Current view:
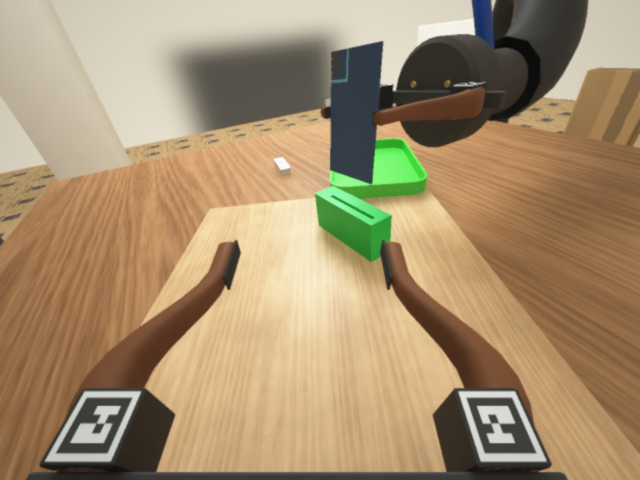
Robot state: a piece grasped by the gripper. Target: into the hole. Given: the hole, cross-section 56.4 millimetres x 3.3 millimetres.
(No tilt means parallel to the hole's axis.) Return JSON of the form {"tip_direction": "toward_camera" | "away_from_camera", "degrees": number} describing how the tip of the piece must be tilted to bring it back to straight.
{"tip_direction": "away_from_camera", "degrees": 9}
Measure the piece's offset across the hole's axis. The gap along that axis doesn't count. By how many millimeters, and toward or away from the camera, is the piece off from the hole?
3.3 mm toward the camera.
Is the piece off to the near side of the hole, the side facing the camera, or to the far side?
near
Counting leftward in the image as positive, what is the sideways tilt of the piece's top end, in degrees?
-5°
